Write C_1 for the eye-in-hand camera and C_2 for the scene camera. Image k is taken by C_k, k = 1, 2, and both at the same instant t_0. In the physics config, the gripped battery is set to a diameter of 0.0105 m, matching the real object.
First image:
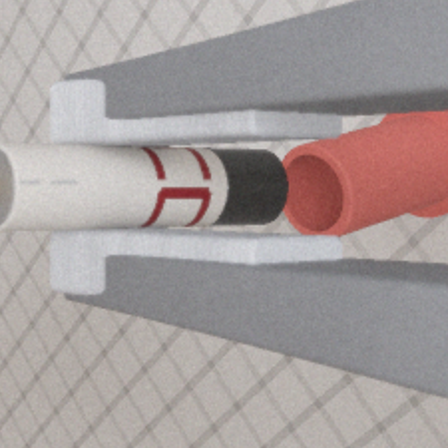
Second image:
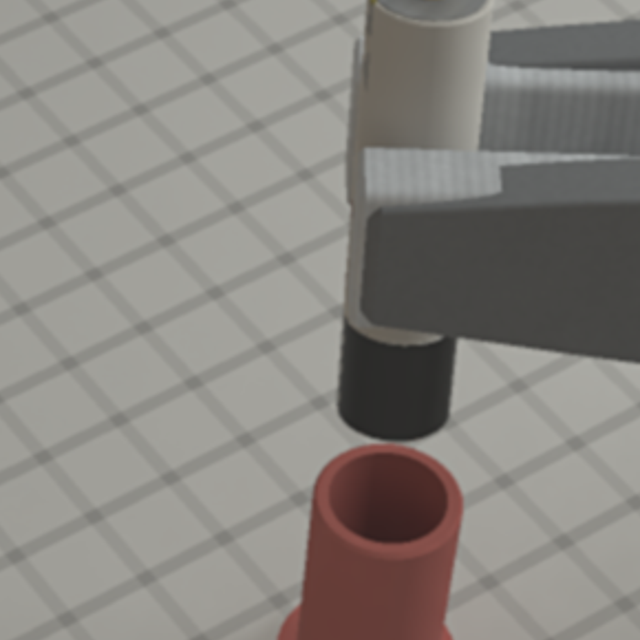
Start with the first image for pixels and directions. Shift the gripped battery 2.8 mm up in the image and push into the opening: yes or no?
No. That move goes the wrong way. Swing the gripped battery's tail end 11 degrees down in the image, pivoting on its tip. Shift the gripped battery 2.8 mm down in the image. Then guide it straight in.
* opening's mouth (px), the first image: (312, 193)
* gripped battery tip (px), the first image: (262, 187)
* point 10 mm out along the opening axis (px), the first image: (263, 207)
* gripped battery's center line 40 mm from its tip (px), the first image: (20, 187)
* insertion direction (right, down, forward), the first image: [0.80, -0.20, 0.57]
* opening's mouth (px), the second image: (388, 497)
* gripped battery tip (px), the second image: (392, 411)
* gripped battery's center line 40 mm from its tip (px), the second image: (426, 33)
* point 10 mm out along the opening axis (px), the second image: (397, 428)
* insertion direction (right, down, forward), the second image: [0.02, 0.65, 0.76]
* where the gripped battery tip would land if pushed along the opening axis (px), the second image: (384, 475)
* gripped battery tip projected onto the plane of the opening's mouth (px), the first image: (307, 174)
